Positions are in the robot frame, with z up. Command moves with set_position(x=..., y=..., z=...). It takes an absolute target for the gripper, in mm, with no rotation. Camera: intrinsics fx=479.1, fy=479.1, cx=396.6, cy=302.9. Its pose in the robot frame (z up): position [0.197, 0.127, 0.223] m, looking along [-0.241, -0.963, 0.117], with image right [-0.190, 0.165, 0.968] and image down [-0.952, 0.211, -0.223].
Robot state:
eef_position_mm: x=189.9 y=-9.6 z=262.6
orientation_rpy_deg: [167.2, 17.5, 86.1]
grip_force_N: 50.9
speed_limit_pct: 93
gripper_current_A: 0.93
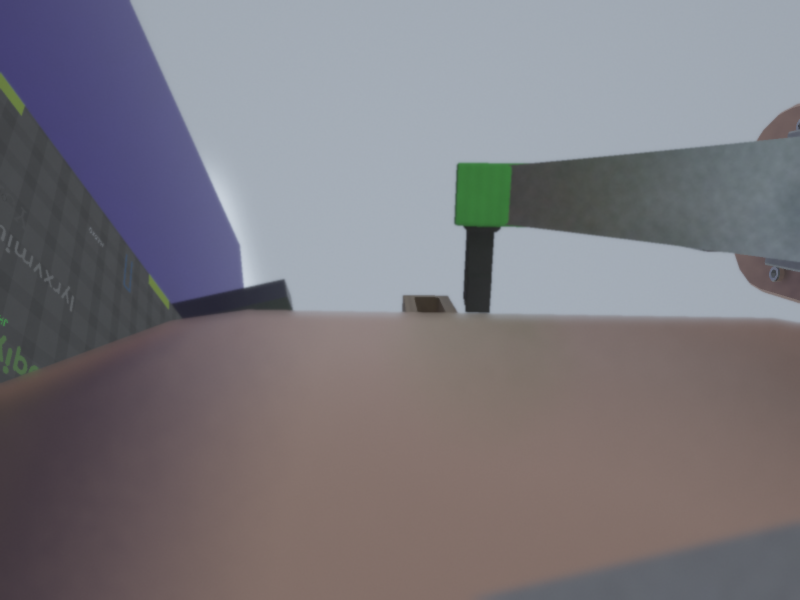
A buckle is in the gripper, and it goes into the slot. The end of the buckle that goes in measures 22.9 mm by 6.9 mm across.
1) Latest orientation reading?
[167.2, 17.5, 86.1]
